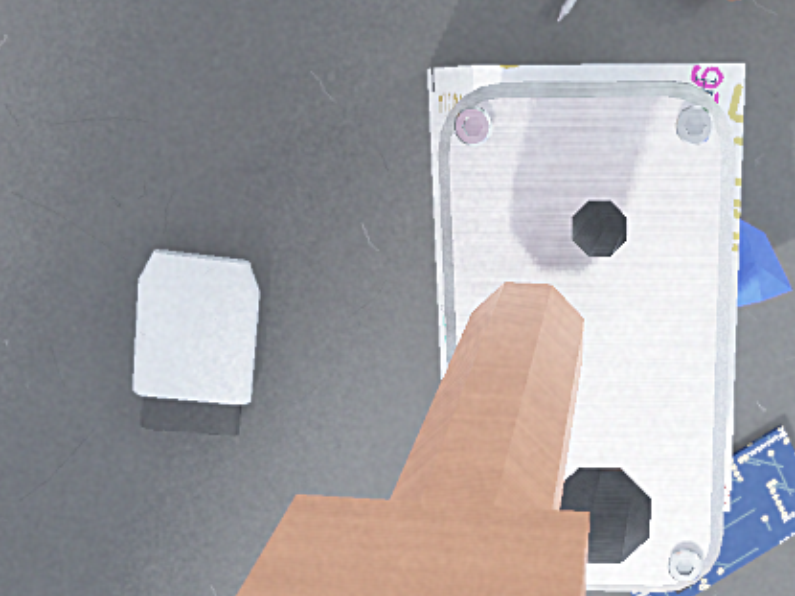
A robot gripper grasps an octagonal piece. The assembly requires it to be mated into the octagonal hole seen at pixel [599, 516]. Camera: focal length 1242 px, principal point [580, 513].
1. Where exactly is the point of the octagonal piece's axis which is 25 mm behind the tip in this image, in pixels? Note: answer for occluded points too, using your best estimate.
[506, 410]

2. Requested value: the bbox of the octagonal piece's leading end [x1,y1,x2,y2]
[471, 282, 584, 391]

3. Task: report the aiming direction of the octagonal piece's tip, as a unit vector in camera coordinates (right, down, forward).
[0.05, -0.45, 0.89]

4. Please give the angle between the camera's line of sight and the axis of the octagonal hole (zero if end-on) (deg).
19.8

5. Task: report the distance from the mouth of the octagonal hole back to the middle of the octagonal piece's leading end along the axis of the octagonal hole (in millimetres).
14.1

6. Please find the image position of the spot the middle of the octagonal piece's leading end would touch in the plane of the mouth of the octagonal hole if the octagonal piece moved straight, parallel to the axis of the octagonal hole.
[540, 317]

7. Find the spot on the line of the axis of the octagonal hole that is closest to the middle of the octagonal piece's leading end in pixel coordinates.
[592, 550]

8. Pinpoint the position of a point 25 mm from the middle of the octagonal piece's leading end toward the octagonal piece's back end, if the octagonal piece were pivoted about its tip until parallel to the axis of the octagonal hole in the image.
[498, 382]

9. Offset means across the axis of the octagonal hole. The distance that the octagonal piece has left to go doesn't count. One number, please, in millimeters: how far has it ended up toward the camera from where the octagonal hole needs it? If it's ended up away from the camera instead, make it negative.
+24.7 mm

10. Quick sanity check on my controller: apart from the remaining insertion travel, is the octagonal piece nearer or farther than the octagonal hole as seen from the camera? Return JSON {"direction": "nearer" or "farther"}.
{"direction": "nearer"}

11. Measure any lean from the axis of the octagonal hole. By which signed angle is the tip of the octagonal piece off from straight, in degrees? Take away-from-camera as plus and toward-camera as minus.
-6.4°

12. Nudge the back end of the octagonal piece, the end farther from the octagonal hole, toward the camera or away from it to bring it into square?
Toward the camera

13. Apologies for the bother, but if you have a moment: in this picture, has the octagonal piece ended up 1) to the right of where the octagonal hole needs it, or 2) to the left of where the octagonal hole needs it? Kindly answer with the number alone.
2

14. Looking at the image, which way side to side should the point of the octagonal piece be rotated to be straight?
Right

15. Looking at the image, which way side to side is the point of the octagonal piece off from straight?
Left
